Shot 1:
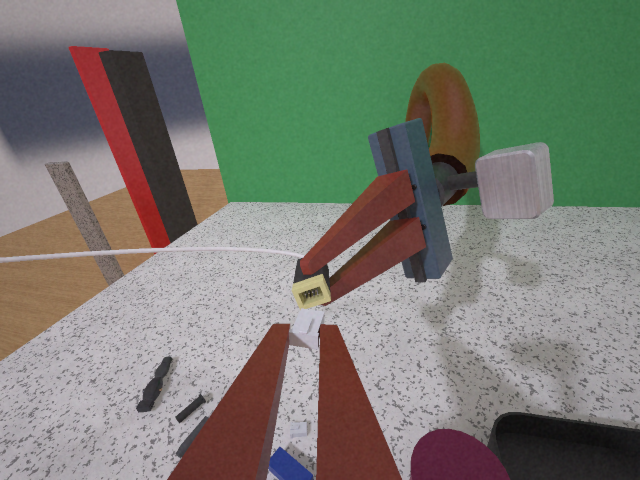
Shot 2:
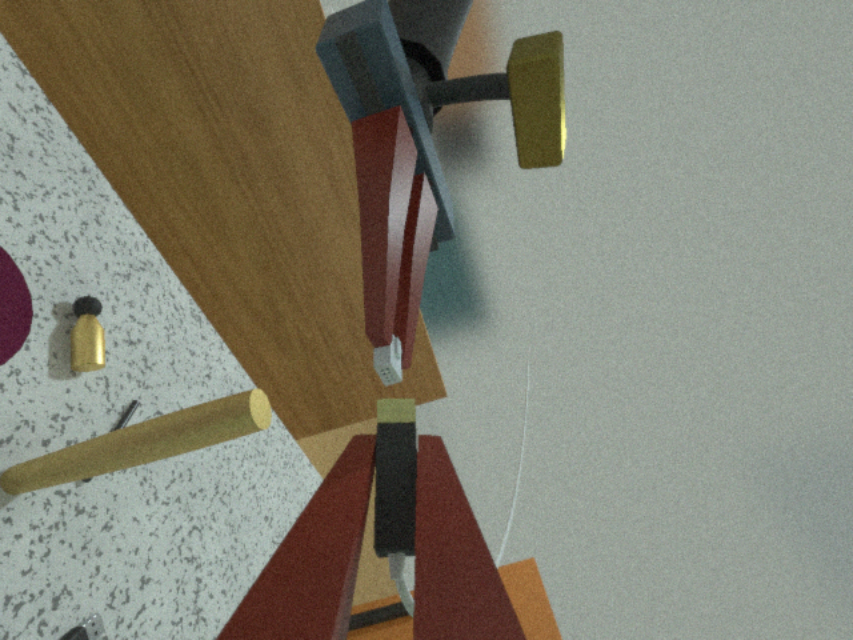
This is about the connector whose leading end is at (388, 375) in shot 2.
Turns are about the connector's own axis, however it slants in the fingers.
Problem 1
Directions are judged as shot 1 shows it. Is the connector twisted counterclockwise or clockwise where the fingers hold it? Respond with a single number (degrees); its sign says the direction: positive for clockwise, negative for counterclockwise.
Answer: -1

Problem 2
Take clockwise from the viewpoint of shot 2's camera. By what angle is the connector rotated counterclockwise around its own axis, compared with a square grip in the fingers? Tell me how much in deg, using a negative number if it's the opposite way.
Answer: -1

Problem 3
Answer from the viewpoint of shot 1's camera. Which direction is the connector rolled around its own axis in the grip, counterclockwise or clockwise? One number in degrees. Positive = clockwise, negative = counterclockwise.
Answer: -1
